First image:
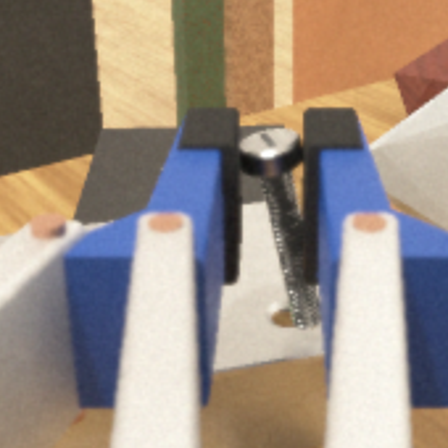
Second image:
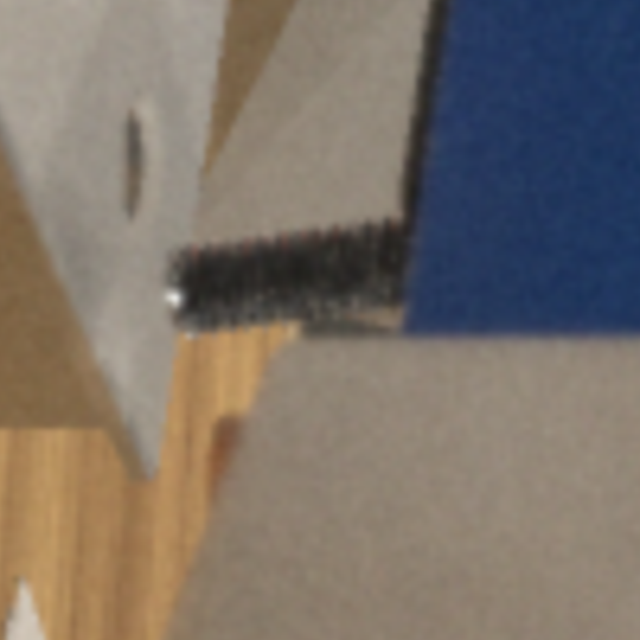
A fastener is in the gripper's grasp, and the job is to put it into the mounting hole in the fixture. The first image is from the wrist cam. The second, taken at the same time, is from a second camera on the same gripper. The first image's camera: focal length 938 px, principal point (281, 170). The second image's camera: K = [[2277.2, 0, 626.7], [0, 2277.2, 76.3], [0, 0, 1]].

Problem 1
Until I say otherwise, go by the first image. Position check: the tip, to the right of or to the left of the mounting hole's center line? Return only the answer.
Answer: Right

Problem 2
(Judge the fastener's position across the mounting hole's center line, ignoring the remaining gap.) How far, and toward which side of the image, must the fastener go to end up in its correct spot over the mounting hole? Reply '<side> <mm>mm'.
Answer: left 3.6mm

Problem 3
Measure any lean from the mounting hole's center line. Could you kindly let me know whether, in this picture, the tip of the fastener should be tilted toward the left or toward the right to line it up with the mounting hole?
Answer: The tip should be tilted toward the left.

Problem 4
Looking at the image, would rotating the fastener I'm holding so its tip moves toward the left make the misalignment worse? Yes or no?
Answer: No

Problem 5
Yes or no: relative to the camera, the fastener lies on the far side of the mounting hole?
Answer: No

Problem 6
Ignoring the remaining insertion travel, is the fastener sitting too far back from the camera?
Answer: No.

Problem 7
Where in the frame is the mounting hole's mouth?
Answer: (289, 313)

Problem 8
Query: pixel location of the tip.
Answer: (308, 321)

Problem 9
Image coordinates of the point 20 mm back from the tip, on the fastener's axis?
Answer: (288, 231)

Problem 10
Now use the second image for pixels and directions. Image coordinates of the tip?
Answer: (181, 291)

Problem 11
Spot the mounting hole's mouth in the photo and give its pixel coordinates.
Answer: (143, 164)

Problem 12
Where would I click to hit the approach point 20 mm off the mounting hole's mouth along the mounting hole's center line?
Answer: (460, 165)

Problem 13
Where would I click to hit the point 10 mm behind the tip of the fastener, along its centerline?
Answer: (338, 269)

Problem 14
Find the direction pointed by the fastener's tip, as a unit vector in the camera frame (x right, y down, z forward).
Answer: [-0.98, 0.15, 0.15]

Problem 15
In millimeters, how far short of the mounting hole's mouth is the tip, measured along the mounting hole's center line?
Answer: 3.3 mm

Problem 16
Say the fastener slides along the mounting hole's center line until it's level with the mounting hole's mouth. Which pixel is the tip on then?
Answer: (126, 291)

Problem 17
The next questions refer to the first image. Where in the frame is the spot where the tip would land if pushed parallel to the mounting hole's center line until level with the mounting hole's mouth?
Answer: (307, 336)

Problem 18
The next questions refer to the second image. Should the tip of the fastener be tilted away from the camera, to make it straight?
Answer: No

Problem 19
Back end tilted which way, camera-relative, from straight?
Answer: Toward the camera.

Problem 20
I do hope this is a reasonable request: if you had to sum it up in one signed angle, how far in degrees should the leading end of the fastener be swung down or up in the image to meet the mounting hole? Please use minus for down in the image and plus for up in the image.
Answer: +8.1°

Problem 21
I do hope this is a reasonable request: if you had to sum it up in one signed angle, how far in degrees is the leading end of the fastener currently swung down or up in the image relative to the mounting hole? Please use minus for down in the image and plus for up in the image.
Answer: -8.1°
